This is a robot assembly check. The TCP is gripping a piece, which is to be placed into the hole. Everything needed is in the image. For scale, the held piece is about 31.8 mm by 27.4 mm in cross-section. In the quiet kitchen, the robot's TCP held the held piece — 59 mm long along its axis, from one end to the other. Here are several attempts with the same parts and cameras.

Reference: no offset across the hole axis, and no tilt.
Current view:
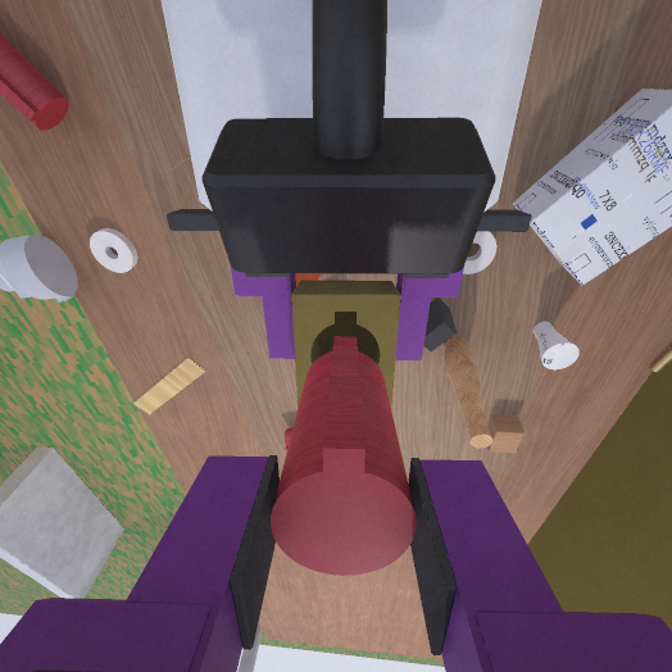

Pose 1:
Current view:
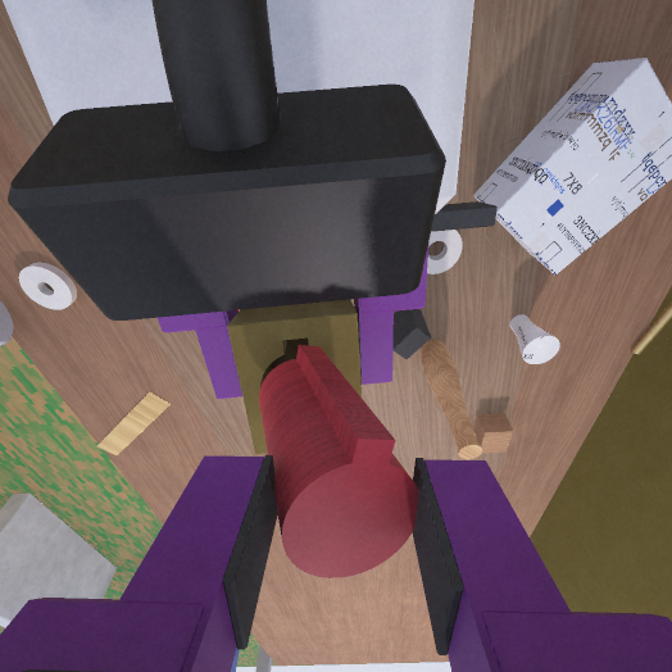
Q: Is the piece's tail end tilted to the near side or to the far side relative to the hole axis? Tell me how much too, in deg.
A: Near side, 4°
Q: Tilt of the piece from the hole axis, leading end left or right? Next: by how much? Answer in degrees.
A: Left, 12°
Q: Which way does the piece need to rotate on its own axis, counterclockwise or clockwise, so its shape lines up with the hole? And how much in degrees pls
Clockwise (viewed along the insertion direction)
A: Counterclockwise, 17°
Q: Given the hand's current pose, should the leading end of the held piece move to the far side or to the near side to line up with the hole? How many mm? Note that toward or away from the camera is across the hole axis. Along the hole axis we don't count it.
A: Near side, 0.2 mm

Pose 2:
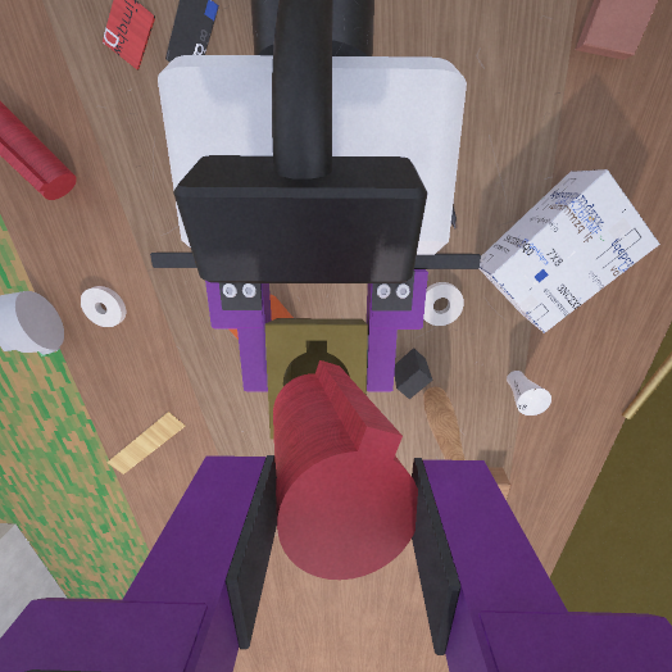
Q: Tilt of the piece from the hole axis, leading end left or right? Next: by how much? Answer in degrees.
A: Left, 10°
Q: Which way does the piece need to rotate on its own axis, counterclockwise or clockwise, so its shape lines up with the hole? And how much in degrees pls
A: Counterclockwise, 19°
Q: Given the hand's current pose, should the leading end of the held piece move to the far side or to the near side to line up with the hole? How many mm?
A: Near side, 2.1 mm

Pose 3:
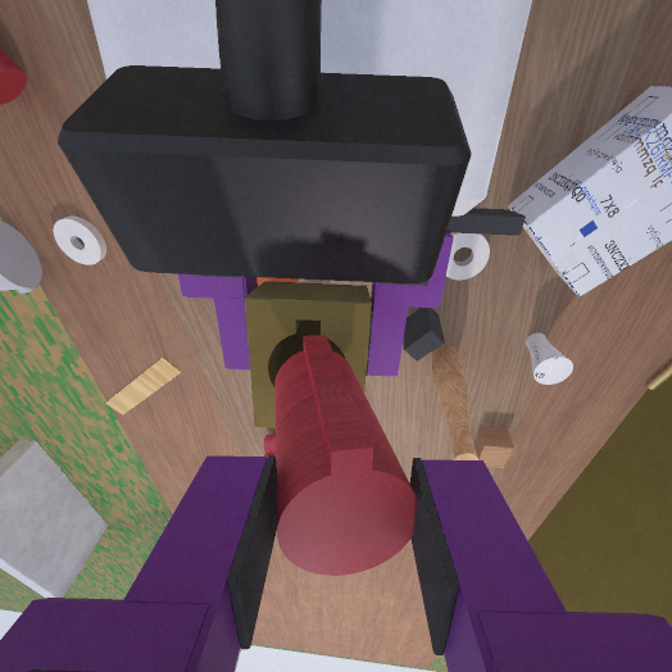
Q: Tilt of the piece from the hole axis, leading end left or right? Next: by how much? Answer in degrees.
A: Left, 11°
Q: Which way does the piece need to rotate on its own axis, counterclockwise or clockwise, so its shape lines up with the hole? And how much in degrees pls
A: Clockwise, 2°
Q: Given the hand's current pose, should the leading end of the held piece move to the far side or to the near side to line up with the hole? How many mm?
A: Near side, 0.8 mm

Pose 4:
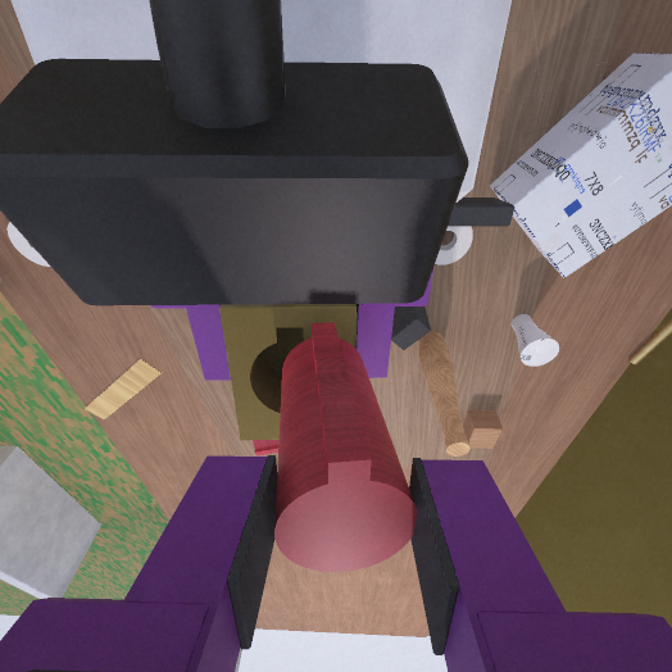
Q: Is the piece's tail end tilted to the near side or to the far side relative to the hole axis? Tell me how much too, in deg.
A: Far side, 3°
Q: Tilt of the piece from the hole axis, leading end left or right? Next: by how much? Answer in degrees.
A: Left, 5°
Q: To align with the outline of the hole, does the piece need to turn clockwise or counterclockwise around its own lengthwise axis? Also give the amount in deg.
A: 0°
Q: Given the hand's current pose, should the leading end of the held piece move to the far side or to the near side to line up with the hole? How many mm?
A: Far side, 4.3 mm

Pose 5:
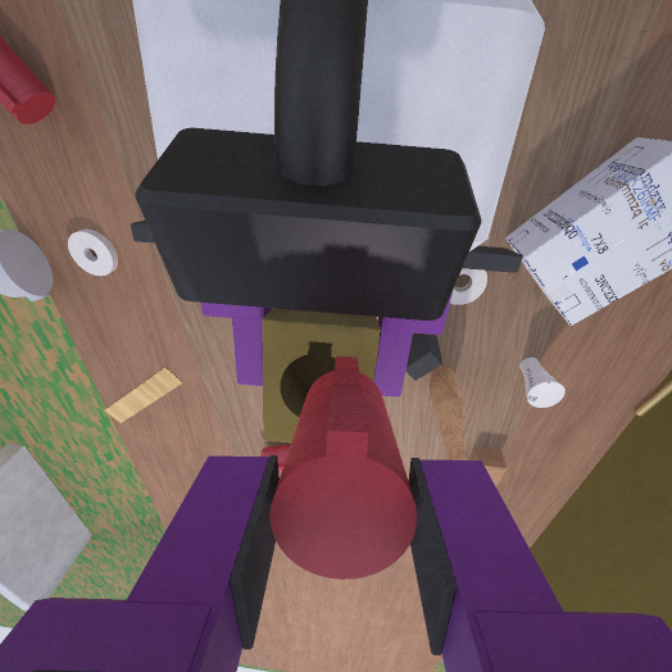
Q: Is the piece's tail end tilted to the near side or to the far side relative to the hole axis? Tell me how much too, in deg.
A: Near side, 7°
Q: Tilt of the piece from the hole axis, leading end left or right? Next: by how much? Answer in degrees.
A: Right, 1°
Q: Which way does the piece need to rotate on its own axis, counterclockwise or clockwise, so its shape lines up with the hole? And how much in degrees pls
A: Clockwise, 2°
